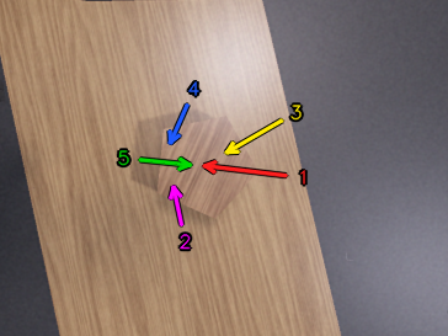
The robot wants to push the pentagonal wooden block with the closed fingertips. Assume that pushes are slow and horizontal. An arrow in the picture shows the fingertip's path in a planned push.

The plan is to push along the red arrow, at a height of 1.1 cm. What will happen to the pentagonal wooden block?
It slides along with almost no turn.
